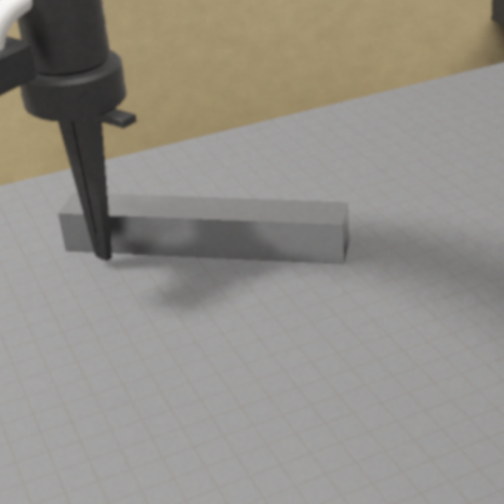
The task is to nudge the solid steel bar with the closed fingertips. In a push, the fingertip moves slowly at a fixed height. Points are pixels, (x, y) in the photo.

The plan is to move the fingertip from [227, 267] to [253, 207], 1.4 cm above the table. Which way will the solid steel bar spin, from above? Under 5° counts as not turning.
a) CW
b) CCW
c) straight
b
